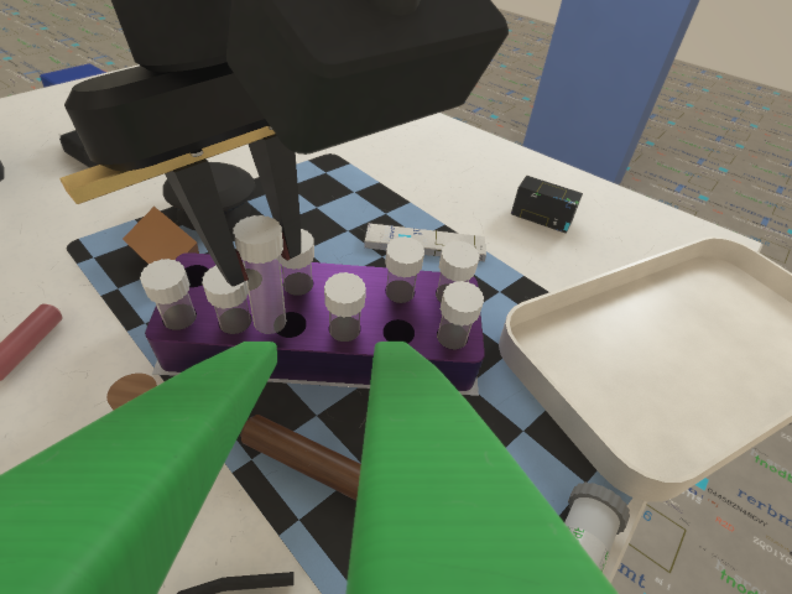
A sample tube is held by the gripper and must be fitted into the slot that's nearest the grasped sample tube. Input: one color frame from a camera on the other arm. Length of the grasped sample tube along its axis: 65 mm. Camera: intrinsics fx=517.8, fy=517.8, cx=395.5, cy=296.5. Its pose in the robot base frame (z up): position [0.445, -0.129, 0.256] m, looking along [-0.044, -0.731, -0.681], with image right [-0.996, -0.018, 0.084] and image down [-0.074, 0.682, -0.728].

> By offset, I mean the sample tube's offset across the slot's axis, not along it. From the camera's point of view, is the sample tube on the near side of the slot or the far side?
The near side.
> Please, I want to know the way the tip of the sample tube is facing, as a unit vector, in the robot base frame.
[0.00, -0.04, -1.00]
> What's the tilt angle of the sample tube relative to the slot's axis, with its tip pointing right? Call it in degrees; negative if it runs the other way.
-1
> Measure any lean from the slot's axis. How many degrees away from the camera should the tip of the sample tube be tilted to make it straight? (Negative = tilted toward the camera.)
5°
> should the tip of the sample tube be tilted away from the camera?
yes
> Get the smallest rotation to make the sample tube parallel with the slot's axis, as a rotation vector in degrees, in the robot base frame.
[-5, 0, 0]
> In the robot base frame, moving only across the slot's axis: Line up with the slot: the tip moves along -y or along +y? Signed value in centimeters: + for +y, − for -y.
-0.74
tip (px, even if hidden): (270, 323)
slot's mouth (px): (290, 324)
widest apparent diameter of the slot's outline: 33 px
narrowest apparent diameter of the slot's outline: 26 px
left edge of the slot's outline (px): (273, 327)
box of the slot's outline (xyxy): [273, 311, 306, 337]
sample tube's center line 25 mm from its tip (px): (265, 291)
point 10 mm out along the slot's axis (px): (288, 314)
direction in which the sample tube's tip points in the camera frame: [-0.08, 0.70, 0.71]
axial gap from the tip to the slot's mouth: 1.04 cm
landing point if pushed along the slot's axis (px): (272, 334)
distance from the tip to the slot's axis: 1.17 cm
